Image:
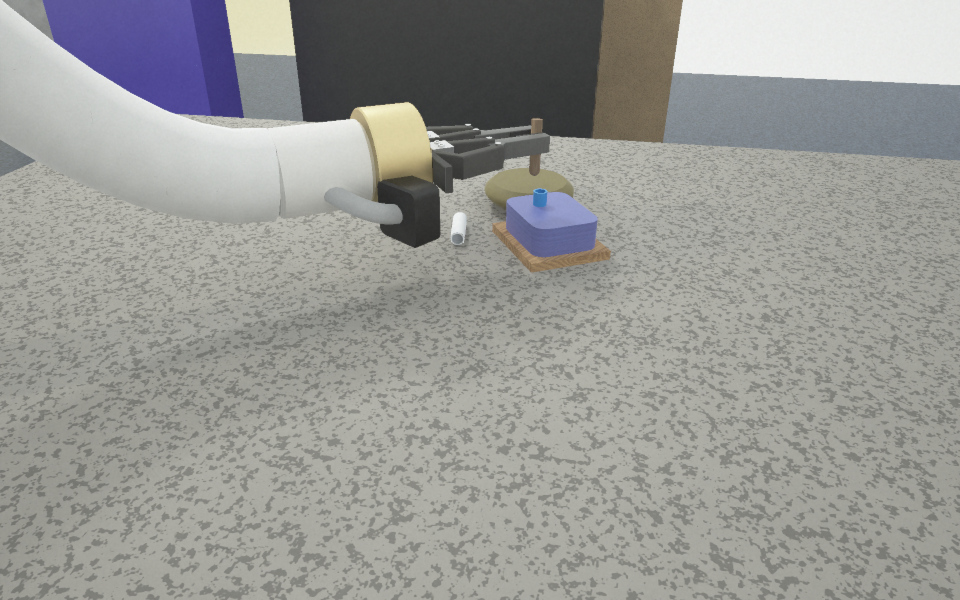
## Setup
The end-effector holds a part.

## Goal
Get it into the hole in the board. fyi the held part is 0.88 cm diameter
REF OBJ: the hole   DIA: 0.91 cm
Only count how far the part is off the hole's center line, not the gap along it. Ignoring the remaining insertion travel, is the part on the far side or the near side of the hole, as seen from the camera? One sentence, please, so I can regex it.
It is on the near side.
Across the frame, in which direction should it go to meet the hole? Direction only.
right
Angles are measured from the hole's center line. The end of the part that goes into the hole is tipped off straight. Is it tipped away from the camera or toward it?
toward
